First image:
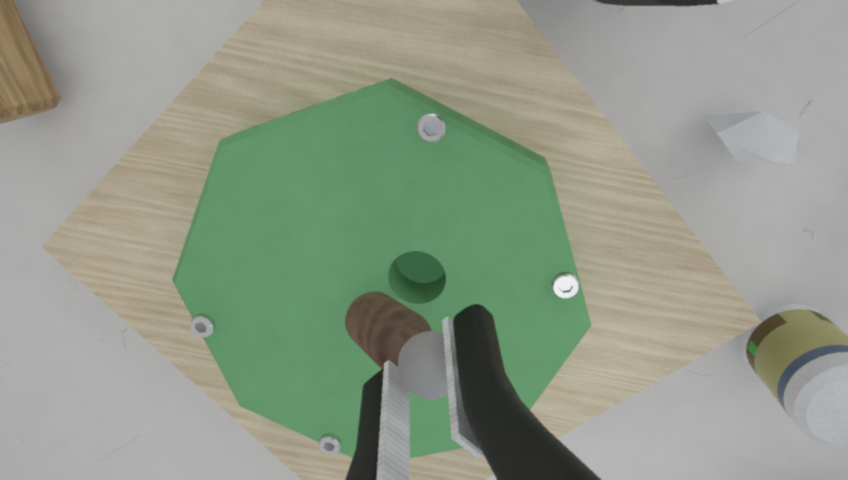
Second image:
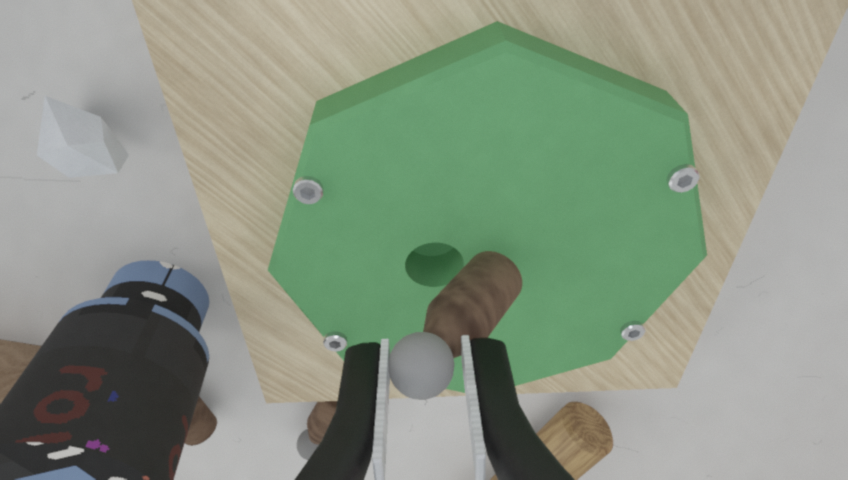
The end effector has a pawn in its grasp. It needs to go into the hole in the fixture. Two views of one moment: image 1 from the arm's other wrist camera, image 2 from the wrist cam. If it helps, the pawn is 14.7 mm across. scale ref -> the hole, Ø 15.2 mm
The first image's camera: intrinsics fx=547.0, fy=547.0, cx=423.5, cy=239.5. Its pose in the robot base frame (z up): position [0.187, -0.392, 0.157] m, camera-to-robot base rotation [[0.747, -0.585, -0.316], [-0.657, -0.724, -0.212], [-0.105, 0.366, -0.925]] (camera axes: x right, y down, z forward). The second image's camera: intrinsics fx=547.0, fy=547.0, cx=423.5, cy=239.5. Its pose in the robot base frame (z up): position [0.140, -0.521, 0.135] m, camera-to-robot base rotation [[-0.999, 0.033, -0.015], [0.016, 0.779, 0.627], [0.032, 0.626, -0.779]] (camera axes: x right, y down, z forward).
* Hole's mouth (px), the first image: (416, 278)
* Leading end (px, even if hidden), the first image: (371, 318)
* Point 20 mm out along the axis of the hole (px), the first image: (406, 316)
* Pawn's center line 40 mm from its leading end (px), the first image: (436, 369)
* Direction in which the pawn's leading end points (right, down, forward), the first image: [-0.40, -0.11, 0.91]
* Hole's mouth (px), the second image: (434, 265)
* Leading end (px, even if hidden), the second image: (495, 276)
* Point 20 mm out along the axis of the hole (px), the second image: (438, 323)
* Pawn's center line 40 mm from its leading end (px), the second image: (413, 374)
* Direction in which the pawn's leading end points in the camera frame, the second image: [0.49, -0.42, 0.76]
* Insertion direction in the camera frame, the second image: [-0.03, -0.63, 0.78]
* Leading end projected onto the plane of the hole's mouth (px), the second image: (492, 263)
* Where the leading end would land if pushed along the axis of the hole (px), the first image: (375, 309)
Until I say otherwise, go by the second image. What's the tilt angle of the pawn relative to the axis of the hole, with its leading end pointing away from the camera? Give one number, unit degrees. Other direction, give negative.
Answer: 15
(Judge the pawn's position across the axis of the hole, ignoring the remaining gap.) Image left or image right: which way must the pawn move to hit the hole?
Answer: Image left
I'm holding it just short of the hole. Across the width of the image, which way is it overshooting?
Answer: To the right.
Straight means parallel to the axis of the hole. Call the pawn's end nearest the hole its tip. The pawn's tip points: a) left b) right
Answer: b
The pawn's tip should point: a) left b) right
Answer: a
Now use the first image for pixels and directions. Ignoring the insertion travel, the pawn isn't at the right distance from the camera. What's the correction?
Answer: Bring it closer to the camera.
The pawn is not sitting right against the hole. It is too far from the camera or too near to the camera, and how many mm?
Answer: Too far from the camera, by 13 mm.
